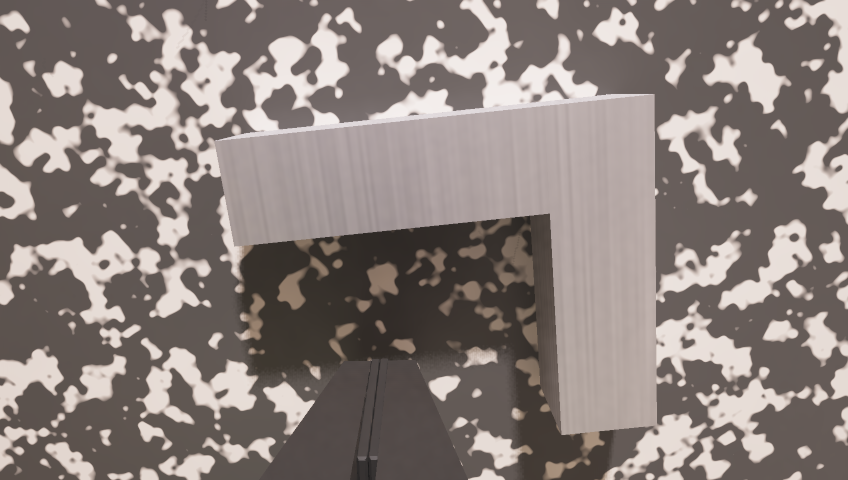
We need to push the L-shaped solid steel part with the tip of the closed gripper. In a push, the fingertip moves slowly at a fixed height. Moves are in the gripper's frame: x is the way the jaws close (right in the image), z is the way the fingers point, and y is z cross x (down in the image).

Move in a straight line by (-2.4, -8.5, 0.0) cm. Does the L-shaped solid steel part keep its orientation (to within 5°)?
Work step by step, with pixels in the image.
The push goes from (380, 377) to (261, 26).
In the image, it goes mostly up.
The center of mass is at (496, 219).
The push's line passes left of the center of mass.
Pushing up, left of the center of mass, turns it clockwise.
Answer: No.
